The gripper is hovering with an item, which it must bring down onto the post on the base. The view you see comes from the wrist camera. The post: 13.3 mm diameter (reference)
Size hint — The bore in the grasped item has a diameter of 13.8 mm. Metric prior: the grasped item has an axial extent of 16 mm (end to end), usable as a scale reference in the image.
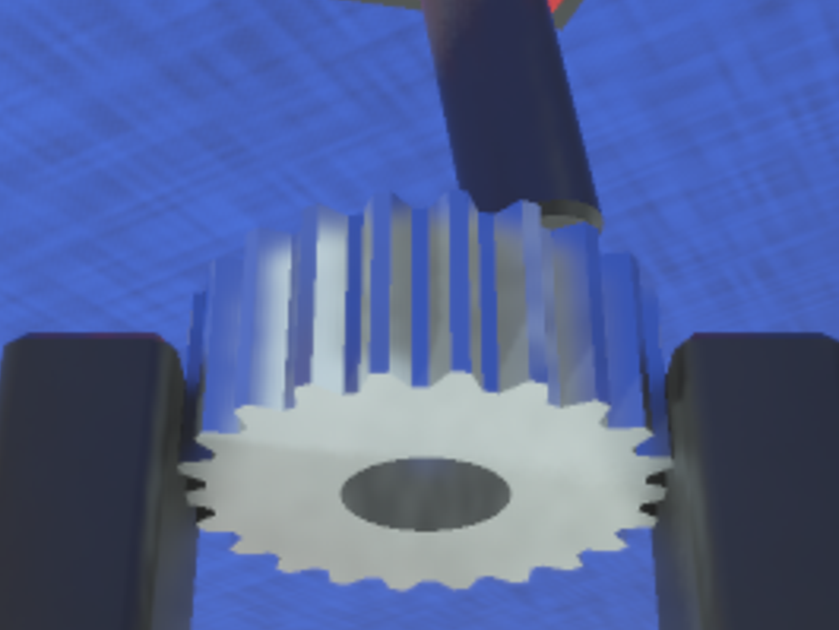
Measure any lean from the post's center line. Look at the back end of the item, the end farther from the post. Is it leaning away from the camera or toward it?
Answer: Toward it
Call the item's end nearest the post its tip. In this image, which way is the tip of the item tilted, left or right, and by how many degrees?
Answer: Right, 8 degrees
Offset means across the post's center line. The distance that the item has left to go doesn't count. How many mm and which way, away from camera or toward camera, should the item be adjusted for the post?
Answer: 14.3 mm away from the camera.
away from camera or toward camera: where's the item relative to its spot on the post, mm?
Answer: toward camera, 14.3 mm
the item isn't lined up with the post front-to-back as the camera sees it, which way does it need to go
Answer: back, away from the camera
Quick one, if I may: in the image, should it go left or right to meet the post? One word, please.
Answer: right
